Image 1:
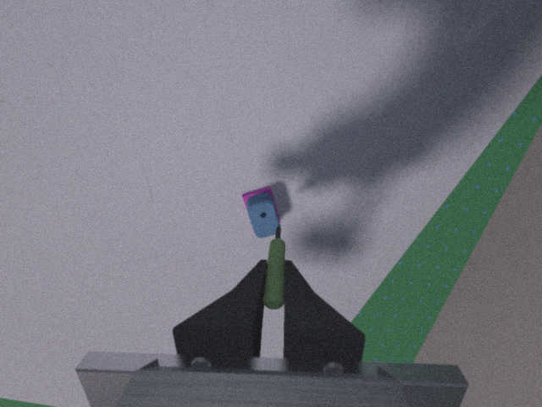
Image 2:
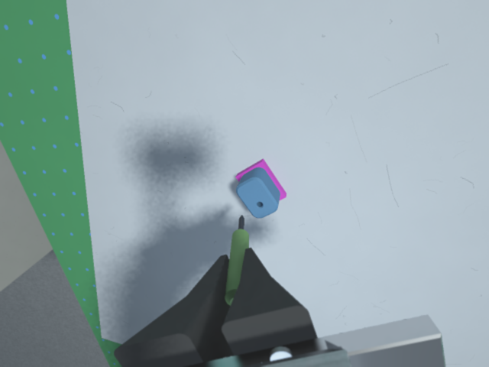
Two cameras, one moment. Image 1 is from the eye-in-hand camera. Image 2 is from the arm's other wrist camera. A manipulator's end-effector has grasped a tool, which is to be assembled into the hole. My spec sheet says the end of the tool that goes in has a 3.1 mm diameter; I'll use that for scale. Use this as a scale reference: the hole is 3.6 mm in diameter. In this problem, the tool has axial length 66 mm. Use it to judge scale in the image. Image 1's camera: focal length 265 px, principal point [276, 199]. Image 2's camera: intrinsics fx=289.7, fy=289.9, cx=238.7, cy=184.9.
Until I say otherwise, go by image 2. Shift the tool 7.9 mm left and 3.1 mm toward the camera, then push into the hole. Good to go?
Not yet. That move goes the wrong way. Swing the tool's tail end 8° left and 6° away from the camera, pivoting on its tip. Shift the tool 7.9 mm right and 3.1 mm toward the camera. Then guide it straight in.
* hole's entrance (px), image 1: [263, 215]
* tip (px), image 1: [278, 225]
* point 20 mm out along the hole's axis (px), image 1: [267, 229]
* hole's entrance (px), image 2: [259, 205]
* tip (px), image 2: [242, 215]
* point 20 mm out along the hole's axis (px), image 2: [254, 223]
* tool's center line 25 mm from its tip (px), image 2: [240, 239]
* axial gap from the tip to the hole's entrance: 12.0 mm
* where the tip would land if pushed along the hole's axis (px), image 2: [245, 204]
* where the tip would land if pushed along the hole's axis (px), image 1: [276, 217]
